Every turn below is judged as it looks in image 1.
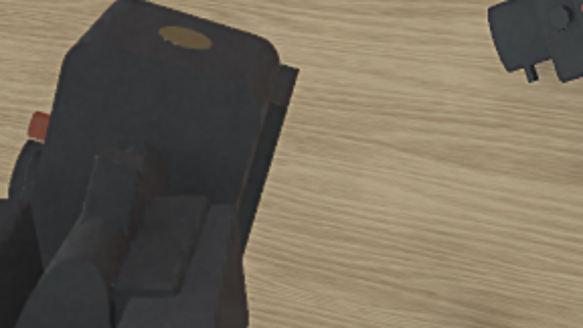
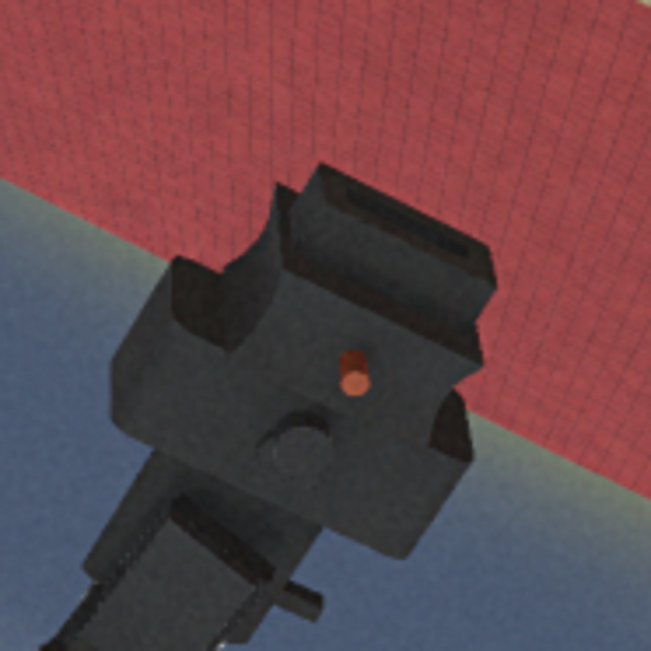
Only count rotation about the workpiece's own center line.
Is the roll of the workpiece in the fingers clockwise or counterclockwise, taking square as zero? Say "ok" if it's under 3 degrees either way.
clockwise
